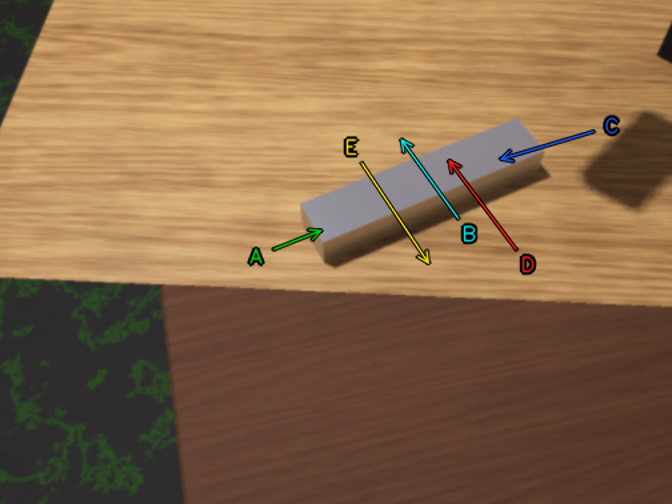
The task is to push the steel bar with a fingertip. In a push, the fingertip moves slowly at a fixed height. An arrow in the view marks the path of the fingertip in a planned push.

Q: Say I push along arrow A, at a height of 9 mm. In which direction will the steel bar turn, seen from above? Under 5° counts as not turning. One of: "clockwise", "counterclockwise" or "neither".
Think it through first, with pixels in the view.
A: The push goes from (273, 249) to (320, 230).
In the view, it goes mostly right.
The center of mass is at (423, 187).
The push's line passes through the center of mass.
Pushing right, through the center of mass, slides it with almost no turn.
Answer: neither
